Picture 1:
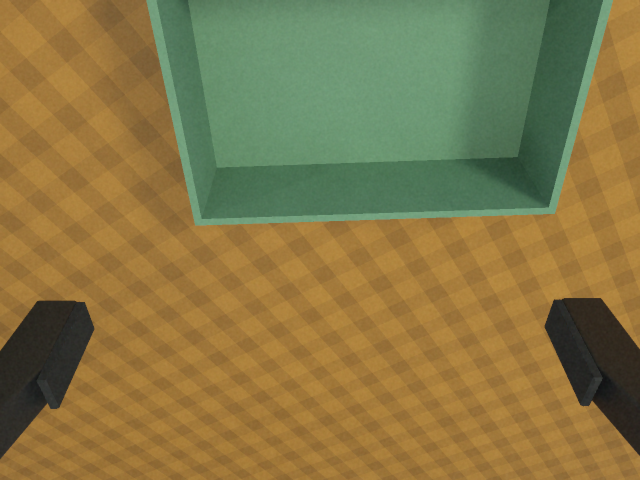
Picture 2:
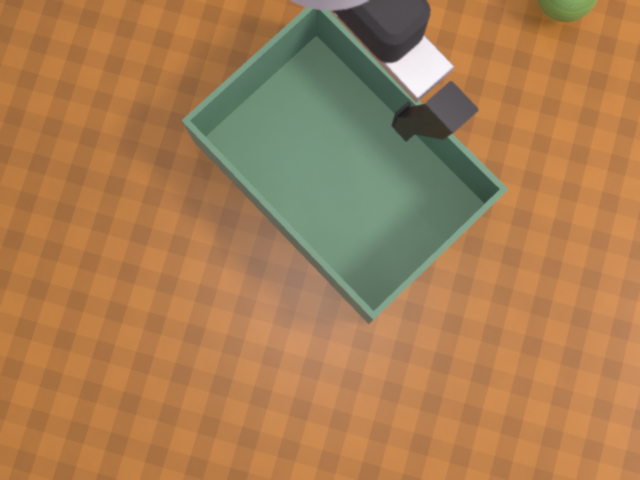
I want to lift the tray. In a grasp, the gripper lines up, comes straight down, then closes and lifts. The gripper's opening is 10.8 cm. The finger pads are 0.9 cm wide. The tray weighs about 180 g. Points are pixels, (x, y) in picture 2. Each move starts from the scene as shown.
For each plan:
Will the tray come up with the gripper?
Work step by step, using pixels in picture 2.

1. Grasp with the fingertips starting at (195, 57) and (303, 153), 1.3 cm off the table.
Way in: clear.
The fingers overlap it by 4.3 cm from their tips.
Width at the pads: 0.4 cm
Once gripped, the pads press on it head-on.
Weight: about 180 g
Center of mass: (342, 167), 9.2 cm horizontally from the middle of where it's gripped
The pads can hold that.
Answer: Yes.

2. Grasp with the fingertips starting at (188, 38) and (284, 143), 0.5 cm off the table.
Way in: clear.
The fingers overlap it by 5.1 cm from their tips.
Width at the pads: 0.4 cm
Once gripped, the pads press on it head-on.
Weight: about 180 g
Center of mass: (342, 167), 9.2 cm horizontally from the middle of where it's gripped
The pads can hold that.
Answer: Yes.

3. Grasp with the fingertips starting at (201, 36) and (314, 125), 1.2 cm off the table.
Way in: clear.
The fingers overlap it by 4.5 cm from their tips.
Width at the pads: 0.4 cm
Once gripped, the pads press on it head-on.
Weight: about 180 g
Center of mass: (342, 167), 9.1 cm horizontally from the middle of where it's gripped
The pads can hold that.
Answer: Yes.
